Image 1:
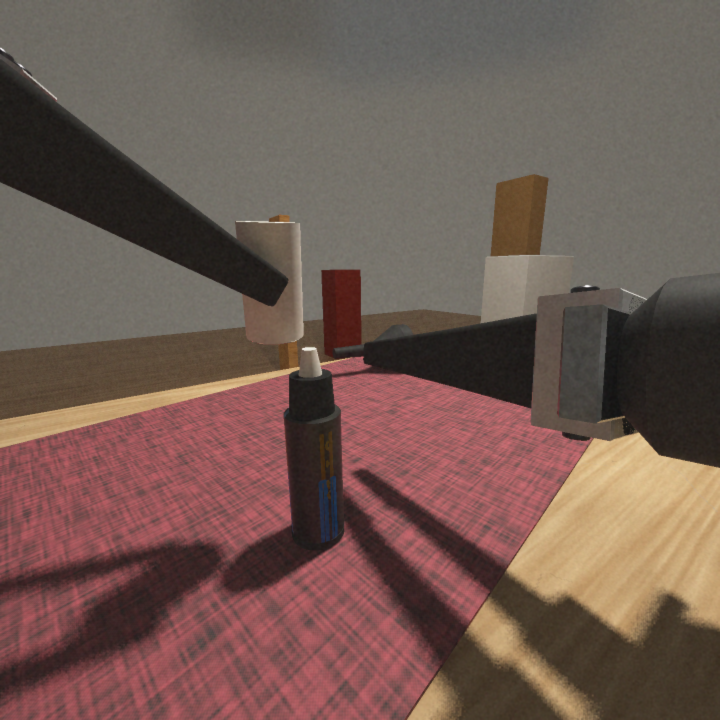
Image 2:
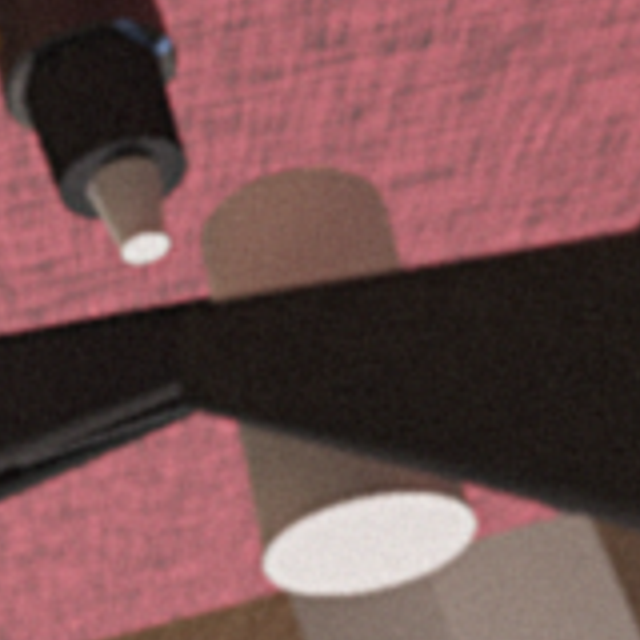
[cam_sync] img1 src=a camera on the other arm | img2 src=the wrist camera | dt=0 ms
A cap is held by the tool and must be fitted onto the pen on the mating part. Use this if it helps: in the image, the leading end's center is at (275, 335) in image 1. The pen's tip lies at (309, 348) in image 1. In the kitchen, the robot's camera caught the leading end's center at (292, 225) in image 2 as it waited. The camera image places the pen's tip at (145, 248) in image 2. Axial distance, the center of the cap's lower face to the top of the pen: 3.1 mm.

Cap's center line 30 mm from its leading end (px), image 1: (269, 245)
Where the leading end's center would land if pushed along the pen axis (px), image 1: (276, 344)
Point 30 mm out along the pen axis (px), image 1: (304, 253)
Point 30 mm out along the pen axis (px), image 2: (229, 505)
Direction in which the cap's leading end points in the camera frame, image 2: [-0.17, -0.85, 0.50]
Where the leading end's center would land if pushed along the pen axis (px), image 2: (283, 200)

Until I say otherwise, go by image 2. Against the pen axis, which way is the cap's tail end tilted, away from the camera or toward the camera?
Toward

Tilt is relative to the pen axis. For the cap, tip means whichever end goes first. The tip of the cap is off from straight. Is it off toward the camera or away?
away

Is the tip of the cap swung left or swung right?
It's swung right.

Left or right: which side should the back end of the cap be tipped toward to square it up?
Right
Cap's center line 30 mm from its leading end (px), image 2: (354, 481)
